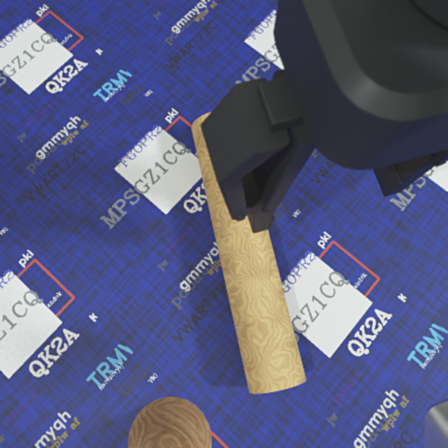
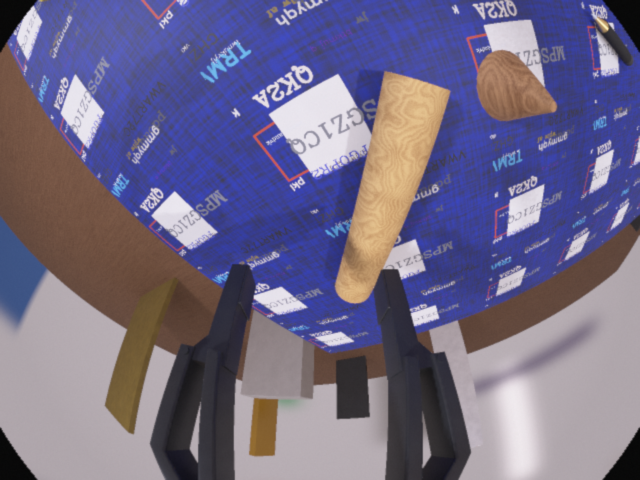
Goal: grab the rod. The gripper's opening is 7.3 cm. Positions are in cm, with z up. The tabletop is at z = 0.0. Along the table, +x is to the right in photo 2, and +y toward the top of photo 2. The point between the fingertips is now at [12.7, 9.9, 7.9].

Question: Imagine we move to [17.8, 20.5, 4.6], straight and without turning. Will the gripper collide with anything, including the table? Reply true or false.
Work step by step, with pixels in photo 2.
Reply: Path of the gripper's tip: [314, 278] to [424, 75]
Height above the table: 7.9 cm to 4.6 cm
Nothing is in the way.
Answer: false
